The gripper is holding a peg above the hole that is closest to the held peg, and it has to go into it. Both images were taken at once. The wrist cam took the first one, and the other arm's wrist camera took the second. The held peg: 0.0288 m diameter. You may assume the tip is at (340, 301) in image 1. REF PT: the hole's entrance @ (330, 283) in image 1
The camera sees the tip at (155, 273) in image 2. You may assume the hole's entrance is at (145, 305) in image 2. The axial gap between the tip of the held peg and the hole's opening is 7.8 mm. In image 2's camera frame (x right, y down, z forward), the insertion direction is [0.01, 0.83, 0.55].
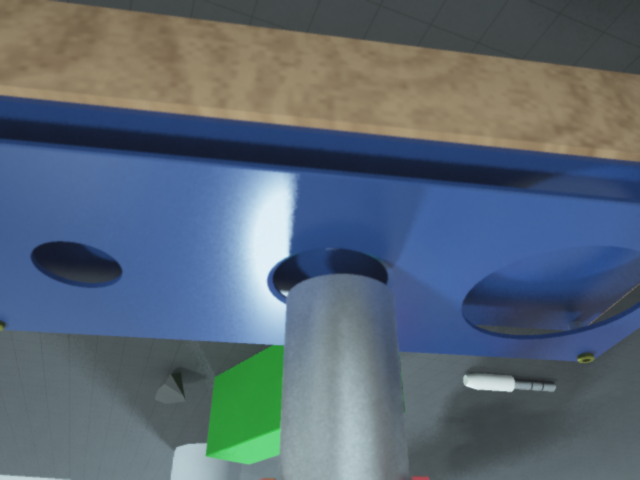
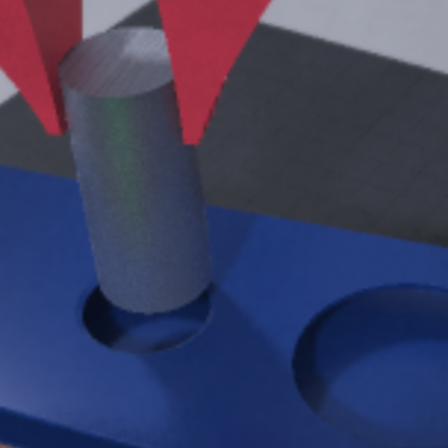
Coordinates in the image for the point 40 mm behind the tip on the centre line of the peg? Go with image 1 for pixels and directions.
(343, 460)

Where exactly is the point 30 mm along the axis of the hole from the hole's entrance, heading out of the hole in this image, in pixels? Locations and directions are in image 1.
(332, 387)

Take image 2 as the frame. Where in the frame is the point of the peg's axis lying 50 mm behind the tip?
(129, 107)

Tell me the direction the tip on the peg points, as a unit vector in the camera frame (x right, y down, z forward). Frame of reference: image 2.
[0.02, 0.82, 0.57]

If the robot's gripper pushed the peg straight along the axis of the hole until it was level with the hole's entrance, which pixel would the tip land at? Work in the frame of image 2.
(158, 296)

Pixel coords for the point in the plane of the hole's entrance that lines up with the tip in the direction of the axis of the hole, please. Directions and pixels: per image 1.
(339, 276)

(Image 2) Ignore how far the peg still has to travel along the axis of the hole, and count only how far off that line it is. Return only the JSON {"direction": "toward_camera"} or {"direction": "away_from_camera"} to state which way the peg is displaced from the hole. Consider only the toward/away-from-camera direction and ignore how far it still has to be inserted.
{"direction": "away_from_camera"}

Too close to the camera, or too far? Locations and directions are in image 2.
Too far.

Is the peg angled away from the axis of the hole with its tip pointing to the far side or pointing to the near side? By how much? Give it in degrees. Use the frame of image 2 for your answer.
far side, 1 deg

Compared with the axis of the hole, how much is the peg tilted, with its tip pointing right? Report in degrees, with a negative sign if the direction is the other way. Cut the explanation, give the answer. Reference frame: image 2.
1

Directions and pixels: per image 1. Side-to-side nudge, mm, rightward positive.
-2.6 mm

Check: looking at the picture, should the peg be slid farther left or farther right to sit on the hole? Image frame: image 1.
Farther left

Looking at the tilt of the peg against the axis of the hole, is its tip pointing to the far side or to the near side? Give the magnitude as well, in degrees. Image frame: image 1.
near side, 2 deg
